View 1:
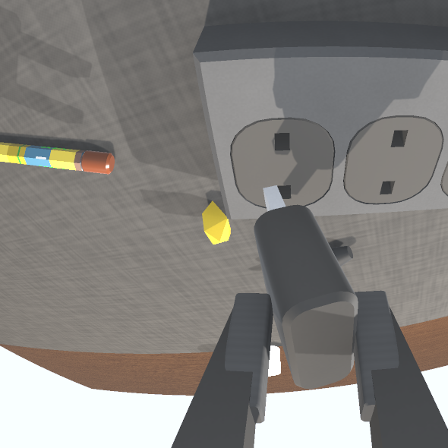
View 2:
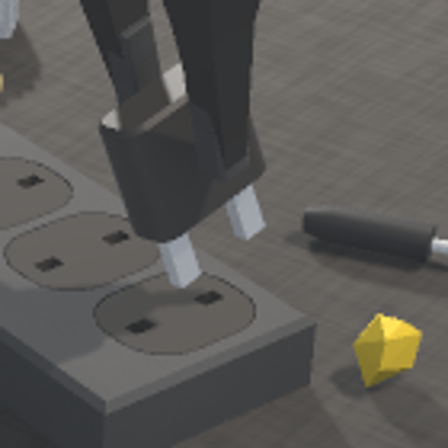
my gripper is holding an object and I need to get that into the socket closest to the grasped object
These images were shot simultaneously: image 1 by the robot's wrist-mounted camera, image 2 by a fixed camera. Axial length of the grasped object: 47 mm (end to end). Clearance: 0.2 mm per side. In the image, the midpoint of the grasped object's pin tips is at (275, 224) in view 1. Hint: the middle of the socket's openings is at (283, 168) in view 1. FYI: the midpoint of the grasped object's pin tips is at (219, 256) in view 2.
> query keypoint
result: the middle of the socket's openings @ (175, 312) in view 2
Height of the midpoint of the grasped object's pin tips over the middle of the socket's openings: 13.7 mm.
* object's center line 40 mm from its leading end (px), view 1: (314, 327)
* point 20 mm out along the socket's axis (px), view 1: (285, 219)
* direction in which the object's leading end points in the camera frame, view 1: [-0.28, -0.49, 0.82]
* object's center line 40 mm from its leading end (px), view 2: (173, 116)
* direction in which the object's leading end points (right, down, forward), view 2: [0.34, 0.79, 0.51]
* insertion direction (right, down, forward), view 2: [0.01, 0.82, 0.57]
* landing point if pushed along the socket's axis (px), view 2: (214, 304)
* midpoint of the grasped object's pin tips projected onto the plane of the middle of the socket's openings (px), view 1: (274, 190)
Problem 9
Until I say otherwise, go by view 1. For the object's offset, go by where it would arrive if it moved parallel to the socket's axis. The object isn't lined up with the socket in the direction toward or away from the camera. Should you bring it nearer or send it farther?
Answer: Nearer
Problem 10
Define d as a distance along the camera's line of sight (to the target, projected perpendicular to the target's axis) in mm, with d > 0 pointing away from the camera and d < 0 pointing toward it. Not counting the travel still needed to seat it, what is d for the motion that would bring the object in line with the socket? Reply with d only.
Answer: -10
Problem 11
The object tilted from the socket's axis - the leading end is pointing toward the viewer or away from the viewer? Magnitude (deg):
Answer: away, 15.0°
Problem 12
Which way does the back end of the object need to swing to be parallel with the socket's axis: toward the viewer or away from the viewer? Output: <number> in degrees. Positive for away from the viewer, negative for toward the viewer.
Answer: 15.0
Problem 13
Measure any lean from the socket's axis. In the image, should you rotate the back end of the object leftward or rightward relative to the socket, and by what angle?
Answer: Leftward, 12.4°
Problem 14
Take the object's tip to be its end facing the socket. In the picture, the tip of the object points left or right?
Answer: left
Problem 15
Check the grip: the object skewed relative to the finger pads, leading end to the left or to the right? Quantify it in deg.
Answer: left, 16.6°
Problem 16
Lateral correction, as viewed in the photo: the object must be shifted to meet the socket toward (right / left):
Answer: Right
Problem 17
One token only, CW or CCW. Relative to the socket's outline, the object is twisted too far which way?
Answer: CCW
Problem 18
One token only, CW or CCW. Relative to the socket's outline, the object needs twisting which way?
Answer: CW
